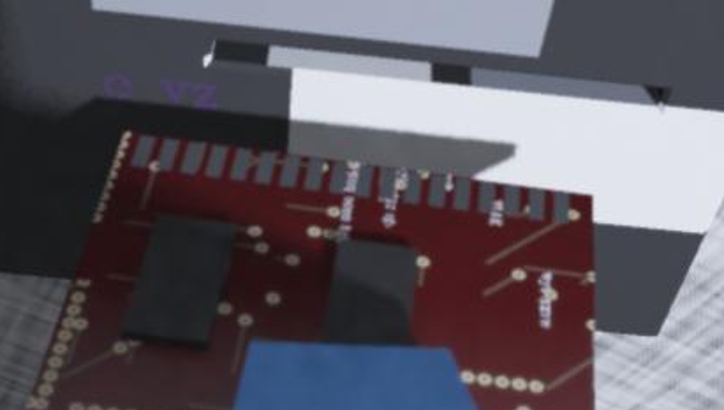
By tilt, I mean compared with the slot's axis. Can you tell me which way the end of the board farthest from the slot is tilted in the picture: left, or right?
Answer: Left

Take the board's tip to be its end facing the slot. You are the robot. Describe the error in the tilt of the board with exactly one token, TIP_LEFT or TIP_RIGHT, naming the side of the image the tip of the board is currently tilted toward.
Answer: TIP_RIGHT

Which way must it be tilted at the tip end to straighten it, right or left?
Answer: left

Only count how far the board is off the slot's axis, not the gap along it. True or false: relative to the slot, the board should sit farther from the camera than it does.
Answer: False

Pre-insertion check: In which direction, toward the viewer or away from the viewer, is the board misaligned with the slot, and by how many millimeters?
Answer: Away from the viewer, 1.9 mm

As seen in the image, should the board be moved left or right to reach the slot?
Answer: Right

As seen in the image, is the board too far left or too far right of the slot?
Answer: Too far left

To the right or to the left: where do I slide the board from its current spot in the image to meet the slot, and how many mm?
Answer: To the right, 6.4 mm
